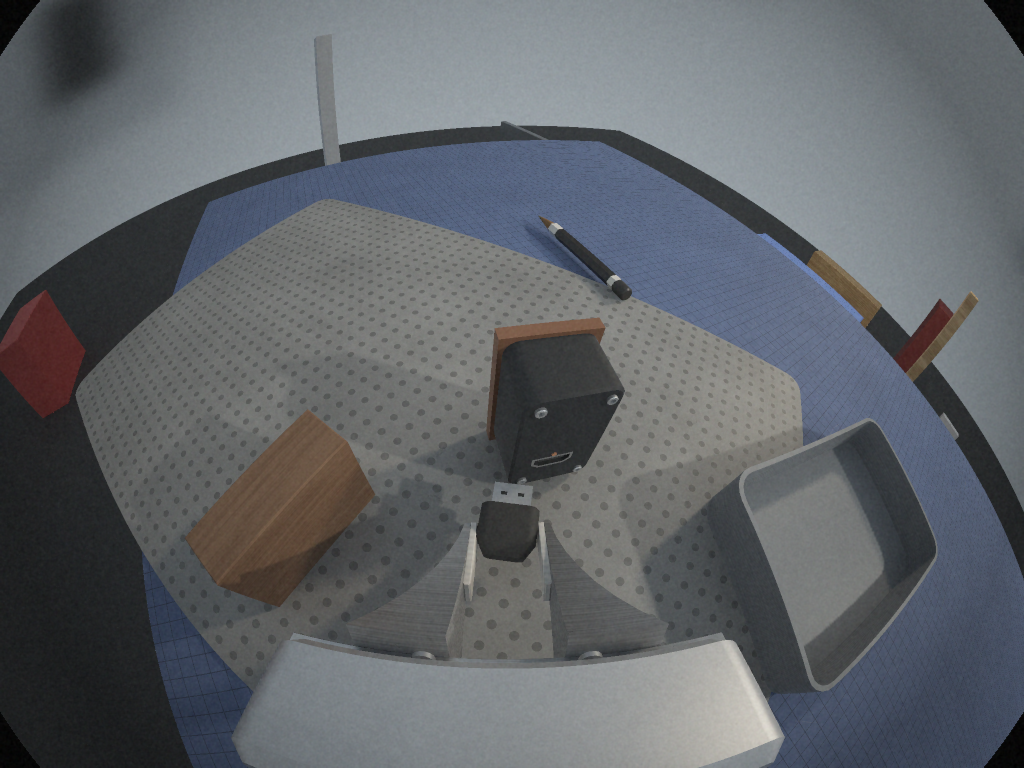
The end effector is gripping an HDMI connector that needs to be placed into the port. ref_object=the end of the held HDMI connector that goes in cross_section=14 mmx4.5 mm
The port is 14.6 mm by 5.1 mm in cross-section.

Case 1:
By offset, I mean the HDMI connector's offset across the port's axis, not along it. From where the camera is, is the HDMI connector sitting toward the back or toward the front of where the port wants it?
front

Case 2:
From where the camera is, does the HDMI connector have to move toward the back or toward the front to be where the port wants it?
back
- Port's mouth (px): [551, 460]
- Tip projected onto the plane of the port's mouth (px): [508, 468]
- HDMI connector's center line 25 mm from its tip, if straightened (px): [533, 548]
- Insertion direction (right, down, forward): [-0.26, -0.76, 0.59]

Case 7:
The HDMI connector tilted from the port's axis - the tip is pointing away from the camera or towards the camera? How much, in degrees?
Away, 7 degrees

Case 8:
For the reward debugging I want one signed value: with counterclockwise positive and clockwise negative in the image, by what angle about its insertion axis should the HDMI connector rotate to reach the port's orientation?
-6°
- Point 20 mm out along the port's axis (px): [568, 506]
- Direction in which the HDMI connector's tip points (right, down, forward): [0.13, -0.76, 0.64]
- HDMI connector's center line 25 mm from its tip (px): [504, 550]

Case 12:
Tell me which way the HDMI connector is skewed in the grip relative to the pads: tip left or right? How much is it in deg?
Right, 8 degrees
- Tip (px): [514, 485]

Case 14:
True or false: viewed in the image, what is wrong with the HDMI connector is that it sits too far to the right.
False

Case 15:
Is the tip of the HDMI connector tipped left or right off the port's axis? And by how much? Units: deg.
Right, 22 degrees

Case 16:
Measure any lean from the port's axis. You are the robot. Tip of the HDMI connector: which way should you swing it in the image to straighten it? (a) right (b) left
b
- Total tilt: 23 degrees
